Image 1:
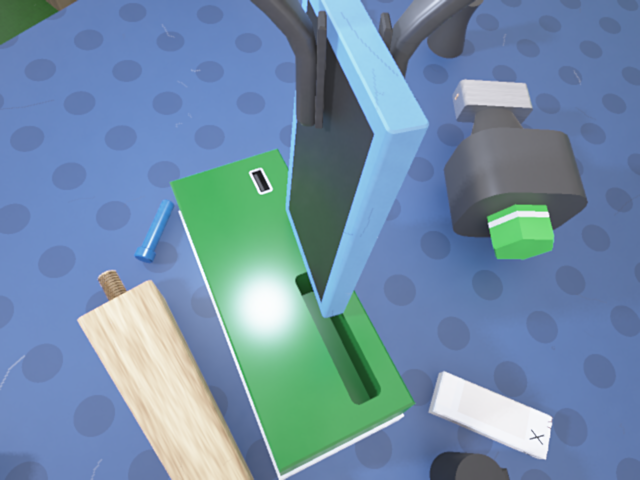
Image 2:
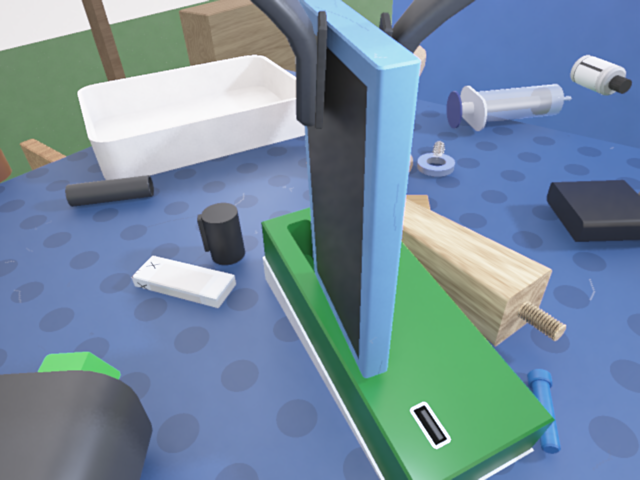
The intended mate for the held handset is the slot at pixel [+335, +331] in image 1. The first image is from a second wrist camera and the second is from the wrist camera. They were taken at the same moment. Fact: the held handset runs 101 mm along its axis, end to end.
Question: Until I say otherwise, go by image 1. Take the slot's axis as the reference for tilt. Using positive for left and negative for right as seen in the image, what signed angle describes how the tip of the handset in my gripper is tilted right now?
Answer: 3°

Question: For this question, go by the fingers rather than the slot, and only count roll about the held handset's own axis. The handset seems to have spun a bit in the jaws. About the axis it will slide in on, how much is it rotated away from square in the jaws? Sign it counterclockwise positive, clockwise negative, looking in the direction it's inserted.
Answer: 18°

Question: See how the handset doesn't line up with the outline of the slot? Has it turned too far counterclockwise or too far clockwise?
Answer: clockwise

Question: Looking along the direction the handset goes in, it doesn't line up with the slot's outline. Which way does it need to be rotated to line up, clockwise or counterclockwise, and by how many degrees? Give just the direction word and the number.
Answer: counterclockwise 7

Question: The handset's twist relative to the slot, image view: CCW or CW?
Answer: CW

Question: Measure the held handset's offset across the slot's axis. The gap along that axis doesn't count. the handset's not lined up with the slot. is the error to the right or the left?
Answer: to the left

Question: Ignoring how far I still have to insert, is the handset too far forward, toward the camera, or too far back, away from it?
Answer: It's too far back.

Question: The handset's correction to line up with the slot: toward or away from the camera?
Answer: Toward

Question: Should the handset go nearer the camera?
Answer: Yes
